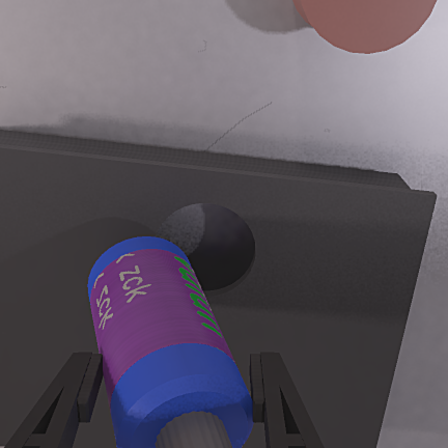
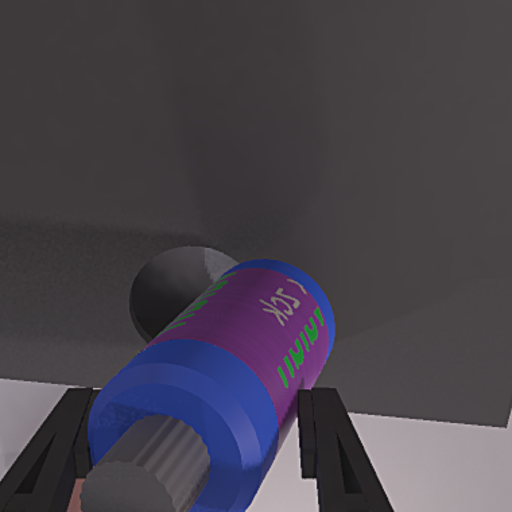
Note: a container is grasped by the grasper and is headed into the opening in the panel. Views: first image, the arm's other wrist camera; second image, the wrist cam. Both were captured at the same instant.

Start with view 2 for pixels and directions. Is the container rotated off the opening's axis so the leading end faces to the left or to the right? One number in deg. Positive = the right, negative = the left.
17

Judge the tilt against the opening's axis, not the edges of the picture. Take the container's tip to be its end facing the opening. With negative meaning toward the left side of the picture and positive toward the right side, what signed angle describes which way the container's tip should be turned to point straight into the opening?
-17°

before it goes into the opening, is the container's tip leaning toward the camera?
no

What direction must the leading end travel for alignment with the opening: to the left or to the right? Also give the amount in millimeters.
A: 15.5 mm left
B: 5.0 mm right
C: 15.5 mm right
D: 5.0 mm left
A

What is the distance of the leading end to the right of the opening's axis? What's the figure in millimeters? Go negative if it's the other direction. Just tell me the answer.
15.5

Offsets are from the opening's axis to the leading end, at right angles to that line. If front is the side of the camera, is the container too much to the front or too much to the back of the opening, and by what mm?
Too much to the front, 3.6 mm.

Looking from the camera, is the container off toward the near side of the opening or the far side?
Near side

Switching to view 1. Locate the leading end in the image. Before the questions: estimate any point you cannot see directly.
[139, 277]

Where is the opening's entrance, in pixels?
[204, 251]

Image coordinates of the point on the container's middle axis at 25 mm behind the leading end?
[159, 341]

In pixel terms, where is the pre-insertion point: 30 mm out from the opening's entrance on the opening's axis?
[201, 309]

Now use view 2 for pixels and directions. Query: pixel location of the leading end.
[271, 319]

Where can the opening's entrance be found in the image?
[193, 305]

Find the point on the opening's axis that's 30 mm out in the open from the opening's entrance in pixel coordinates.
[180, 388]

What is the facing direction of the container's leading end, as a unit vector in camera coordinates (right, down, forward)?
[0.28, -0.21, 0.94]

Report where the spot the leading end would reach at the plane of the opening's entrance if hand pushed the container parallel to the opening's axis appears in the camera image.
[271, 294]

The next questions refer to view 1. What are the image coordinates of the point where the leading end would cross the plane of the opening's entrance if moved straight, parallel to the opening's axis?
[144, 259]
